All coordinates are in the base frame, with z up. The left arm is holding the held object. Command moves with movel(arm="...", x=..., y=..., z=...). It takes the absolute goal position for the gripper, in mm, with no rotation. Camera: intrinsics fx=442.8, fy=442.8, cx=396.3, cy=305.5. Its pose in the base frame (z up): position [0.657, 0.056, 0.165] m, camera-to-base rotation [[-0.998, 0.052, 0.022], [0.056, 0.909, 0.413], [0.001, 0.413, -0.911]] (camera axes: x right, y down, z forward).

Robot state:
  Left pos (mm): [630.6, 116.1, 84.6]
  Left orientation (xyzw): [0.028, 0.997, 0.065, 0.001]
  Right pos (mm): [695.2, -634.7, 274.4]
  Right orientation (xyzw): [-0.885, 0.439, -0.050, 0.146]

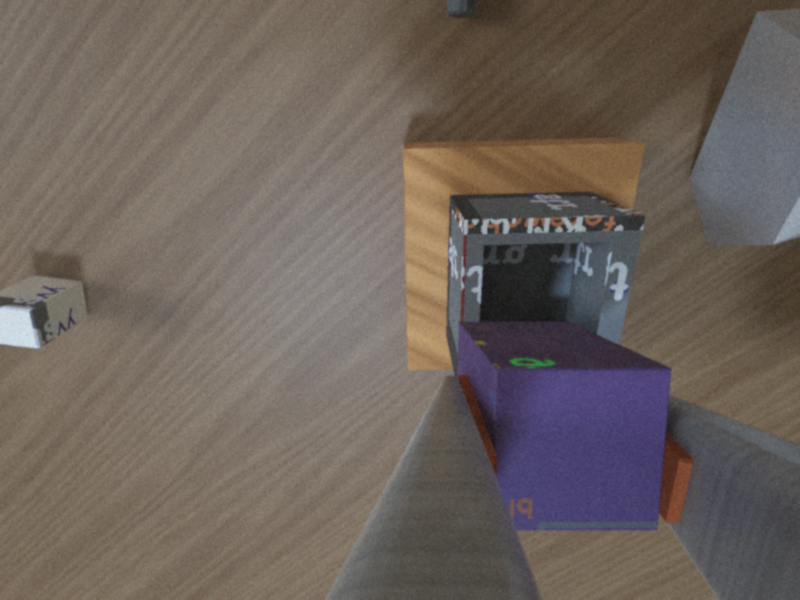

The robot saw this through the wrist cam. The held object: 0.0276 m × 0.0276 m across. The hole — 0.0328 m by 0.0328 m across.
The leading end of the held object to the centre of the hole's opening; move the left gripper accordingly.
movel(arm="left", x=620.3, y=102.1, z=72.1)
